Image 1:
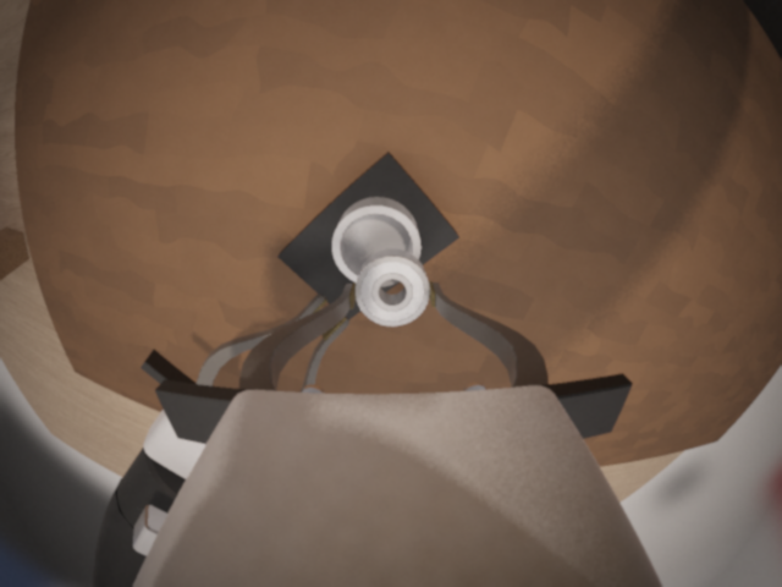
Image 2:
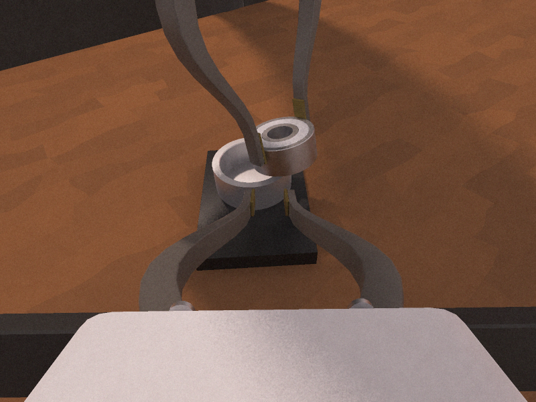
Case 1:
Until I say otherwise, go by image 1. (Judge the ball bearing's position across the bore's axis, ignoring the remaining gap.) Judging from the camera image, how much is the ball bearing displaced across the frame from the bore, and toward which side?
9.1 mm toward the right
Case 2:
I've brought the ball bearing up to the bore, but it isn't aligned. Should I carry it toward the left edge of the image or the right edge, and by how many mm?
The left edge, 9.1 mm
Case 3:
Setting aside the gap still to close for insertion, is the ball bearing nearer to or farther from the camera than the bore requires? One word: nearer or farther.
farther
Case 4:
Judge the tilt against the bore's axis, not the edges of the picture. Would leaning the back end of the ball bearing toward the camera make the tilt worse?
Yes
